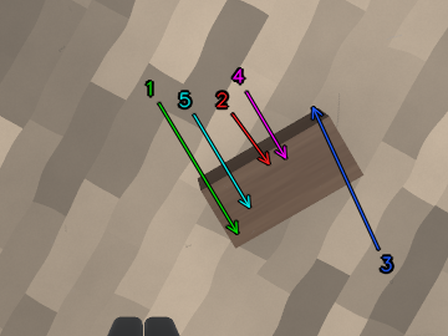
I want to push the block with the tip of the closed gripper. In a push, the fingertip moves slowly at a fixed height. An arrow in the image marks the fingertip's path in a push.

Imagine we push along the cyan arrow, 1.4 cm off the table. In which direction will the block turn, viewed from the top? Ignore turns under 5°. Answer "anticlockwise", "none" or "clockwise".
anticlockwise
